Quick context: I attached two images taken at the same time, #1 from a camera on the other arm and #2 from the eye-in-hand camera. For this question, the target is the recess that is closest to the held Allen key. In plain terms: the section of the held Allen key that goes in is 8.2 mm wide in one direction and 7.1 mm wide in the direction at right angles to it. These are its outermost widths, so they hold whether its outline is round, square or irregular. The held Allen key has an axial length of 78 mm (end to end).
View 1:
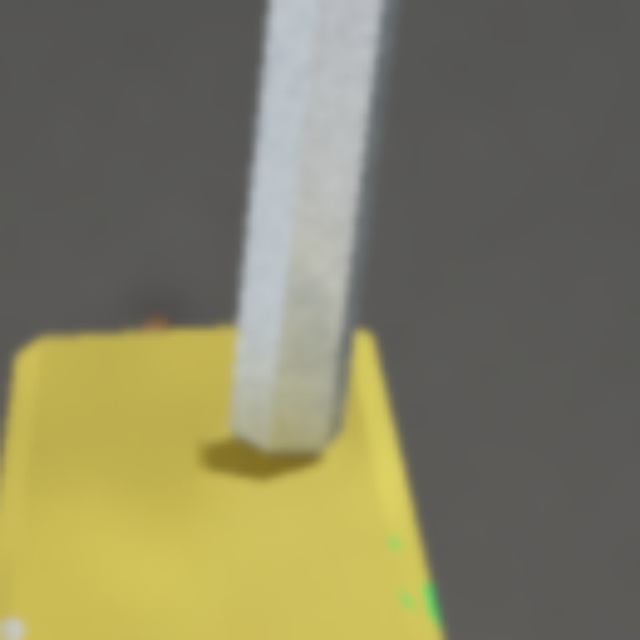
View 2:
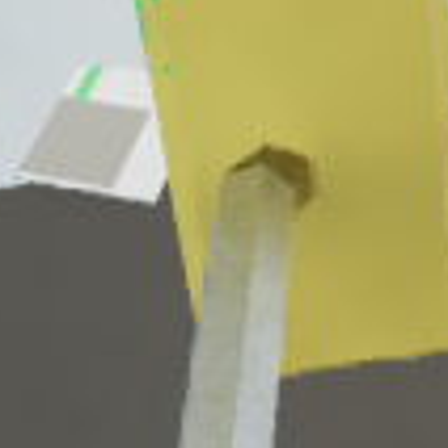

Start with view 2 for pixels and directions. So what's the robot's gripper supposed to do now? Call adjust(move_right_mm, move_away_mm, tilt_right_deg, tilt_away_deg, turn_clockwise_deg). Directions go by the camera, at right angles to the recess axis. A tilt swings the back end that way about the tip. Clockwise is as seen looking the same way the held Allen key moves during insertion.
adjust(1.8, -0.1, 7, -2, -22)
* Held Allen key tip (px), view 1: (285, 436)
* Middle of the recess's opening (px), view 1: (260, 449)
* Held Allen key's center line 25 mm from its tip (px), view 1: (326, 76)
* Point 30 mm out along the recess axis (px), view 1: (246, 14)
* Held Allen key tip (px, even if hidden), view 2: (254, 195)
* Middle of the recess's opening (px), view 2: (272, 187)
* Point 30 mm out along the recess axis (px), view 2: (296, 369)
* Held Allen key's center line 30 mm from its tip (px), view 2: (231, 391)
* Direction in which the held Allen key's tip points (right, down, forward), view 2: [0.14, -0.66, 0.74]
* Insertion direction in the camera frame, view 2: [0.02, -0.63, 0.78]
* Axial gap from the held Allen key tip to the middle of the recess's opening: 1 mm
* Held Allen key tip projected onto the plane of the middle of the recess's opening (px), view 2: (254, 191)
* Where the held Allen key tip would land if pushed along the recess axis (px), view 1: (285, 447)
